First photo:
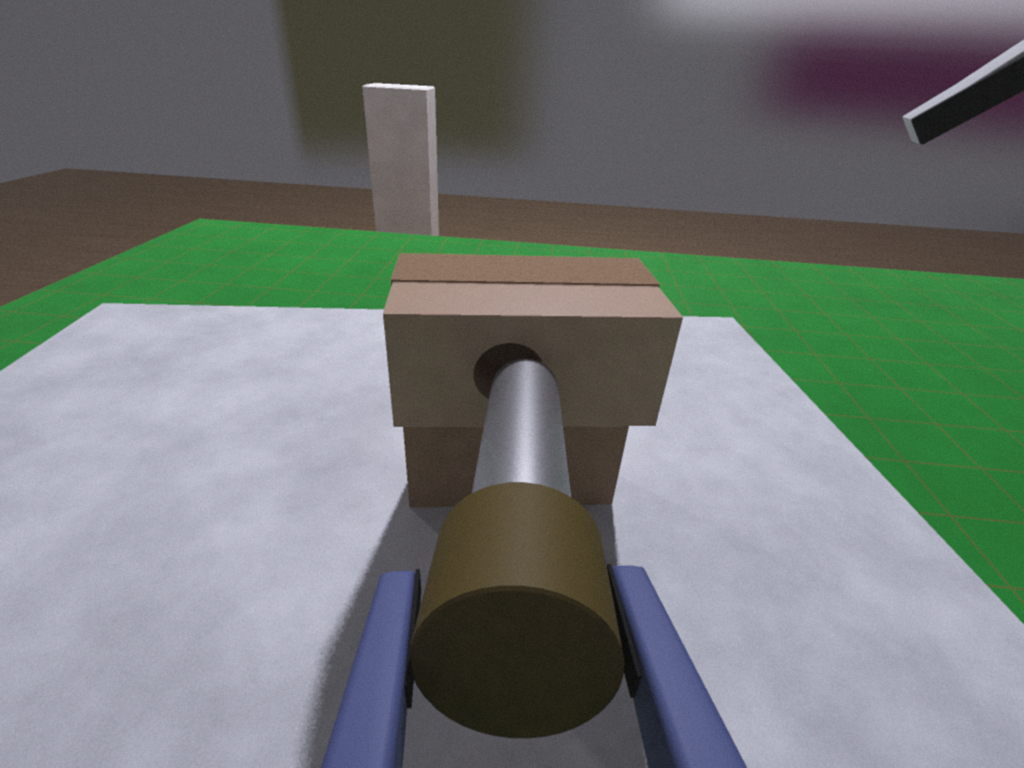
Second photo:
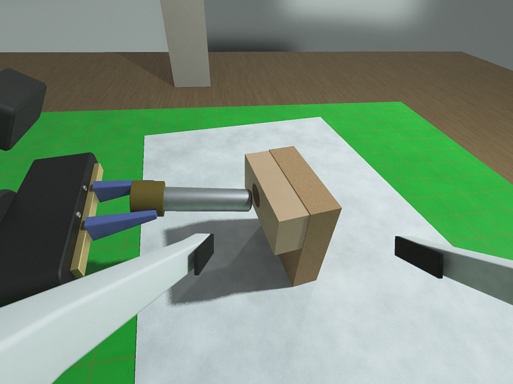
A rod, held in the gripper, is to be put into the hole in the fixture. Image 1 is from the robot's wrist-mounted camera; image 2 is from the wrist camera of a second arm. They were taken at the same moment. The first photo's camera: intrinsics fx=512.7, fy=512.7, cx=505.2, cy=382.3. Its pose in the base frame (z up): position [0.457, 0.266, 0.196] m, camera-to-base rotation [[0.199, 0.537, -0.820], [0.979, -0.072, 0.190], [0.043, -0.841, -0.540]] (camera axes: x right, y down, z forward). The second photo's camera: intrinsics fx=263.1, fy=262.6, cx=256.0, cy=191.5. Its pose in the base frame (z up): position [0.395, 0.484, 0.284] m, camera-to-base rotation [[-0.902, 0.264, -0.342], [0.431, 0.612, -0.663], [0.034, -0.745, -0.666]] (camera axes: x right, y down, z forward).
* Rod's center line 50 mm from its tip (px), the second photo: [200, 199]
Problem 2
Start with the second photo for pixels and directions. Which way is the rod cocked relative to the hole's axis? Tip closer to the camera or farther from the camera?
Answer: Farther
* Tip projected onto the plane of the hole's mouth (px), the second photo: [257, 198]
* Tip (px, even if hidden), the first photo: [524, 387]
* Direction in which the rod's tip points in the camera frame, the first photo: [0.05, -0.39, 0.92]
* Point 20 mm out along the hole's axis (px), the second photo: [237, 199]
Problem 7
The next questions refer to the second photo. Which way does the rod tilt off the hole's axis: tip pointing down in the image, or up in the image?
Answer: Down
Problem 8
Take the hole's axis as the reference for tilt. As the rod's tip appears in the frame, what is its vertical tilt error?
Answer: Tip tilted down
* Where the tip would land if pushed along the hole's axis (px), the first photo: [522, 375]
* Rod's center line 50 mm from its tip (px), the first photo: [522, 463]
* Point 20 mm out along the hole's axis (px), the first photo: [513, 406]
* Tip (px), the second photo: [250, 200]
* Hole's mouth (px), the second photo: [255, 195]
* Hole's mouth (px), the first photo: [509, 374]
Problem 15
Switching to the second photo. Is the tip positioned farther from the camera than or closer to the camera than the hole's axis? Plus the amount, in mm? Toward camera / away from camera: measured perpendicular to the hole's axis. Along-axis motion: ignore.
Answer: Closer, 3.3 mm
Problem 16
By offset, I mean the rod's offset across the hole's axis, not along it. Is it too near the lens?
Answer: Yes
